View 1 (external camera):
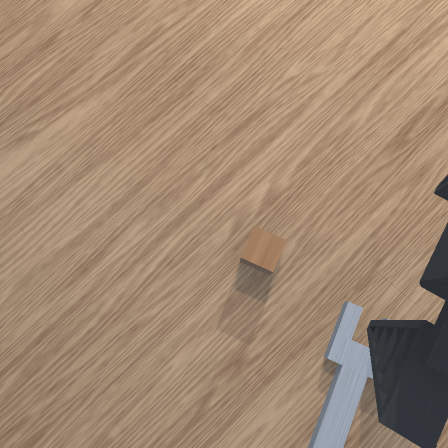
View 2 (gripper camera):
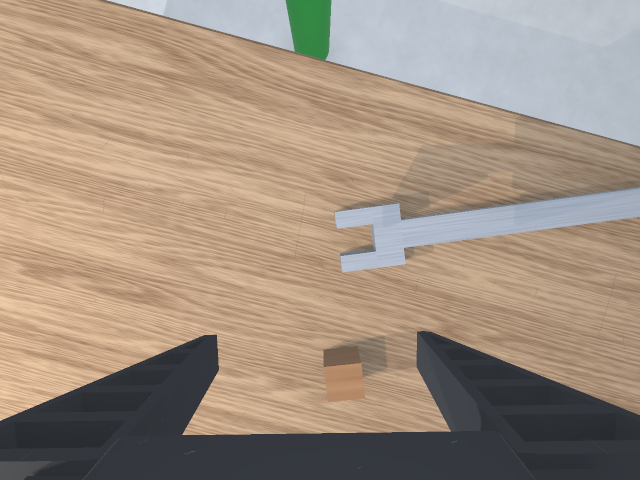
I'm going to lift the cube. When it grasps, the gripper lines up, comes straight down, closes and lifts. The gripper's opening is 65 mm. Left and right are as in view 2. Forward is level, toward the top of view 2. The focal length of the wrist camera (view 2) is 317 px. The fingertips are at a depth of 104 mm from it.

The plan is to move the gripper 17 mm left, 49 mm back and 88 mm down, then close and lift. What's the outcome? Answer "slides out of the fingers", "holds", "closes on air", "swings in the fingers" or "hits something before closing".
hits something before closing
